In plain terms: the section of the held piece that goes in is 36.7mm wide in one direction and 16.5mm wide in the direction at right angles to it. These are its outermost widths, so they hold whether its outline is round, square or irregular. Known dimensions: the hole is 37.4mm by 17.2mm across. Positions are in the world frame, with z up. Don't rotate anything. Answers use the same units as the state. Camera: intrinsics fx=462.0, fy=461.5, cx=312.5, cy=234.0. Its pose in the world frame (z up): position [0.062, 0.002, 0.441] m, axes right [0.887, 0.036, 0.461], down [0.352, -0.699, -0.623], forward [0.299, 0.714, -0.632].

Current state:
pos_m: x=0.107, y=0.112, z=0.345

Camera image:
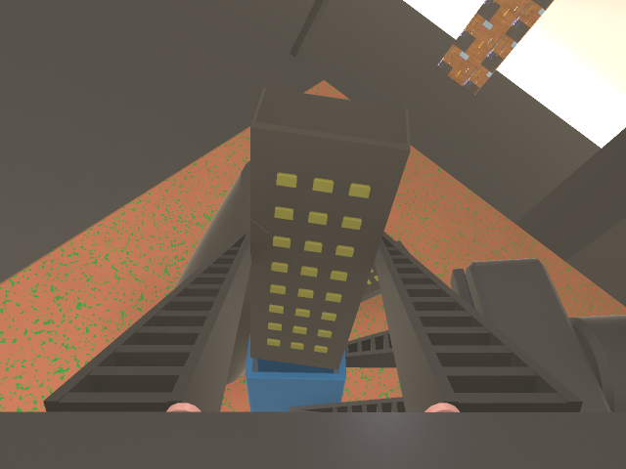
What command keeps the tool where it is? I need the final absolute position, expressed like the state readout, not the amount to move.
x=0.107, y=0.112, z=0.345

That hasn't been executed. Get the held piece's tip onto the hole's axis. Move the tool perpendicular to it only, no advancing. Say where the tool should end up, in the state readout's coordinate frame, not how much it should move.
x=0.107, y=0.112, z=0.345
